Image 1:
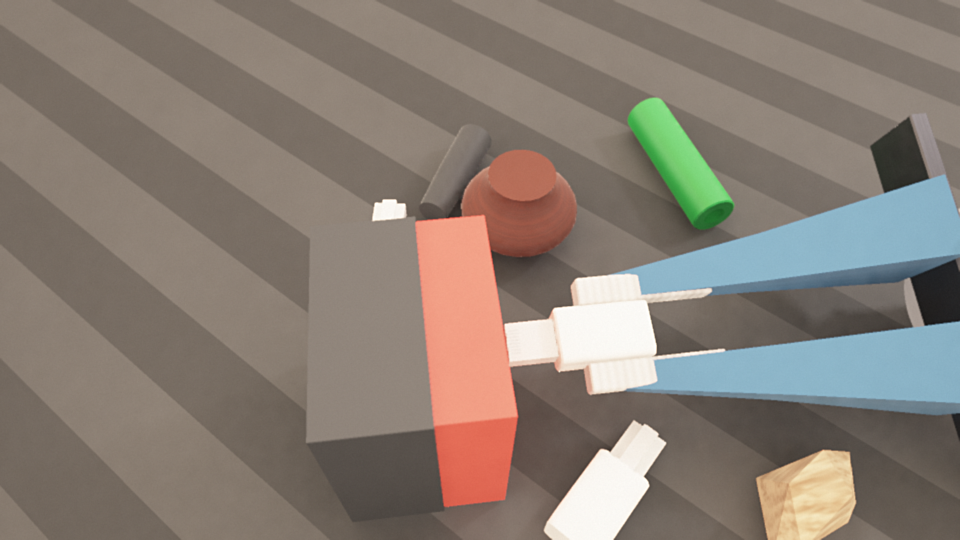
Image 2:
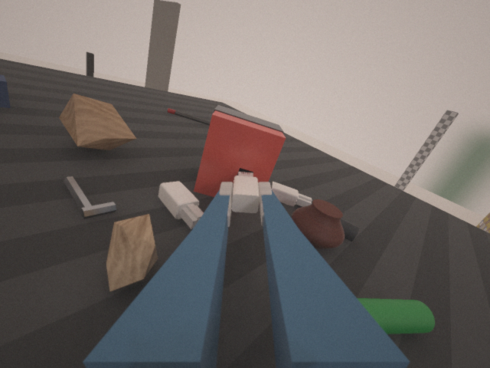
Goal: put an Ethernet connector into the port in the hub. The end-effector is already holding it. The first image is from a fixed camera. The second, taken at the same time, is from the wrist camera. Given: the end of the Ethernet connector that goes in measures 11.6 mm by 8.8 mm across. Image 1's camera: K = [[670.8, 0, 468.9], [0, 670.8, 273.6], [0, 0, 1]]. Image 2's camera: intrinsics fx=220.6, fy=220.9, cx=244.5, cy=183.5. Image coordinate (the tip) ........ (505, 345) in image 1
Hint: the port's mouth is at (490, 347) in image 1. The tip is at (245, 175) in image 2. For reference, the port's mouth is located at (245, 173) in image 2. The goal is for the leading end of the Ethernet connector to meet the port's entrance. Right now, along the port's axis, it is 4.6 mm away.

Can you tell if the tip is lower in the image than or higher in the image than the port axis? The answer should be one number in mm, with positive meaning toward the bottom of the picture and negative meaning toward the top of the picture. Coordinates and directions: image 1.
0.0

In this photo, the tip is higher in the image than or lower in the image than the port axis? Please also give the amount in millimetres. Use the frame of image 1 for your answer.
0.0 mm

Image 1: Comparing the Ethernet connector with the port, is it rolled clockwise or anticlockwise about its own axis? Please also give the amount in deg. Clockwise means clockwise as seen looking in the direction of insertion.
13° anticlockwise

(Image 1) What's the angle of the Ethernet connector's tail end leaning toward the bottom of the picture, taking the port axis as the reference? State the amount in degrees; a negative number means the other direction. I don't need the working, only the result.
0
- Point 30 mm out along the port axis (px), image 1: (588, 336)
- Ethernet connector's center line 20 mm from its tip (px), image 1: (570, 338)
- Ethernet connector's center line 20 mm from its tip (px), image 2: (245, 187)
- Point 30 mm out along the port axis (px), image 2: (245, 190)
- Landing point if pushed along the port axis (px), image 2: (245, 173)
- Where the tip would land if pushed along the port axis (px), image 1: (490, 347)
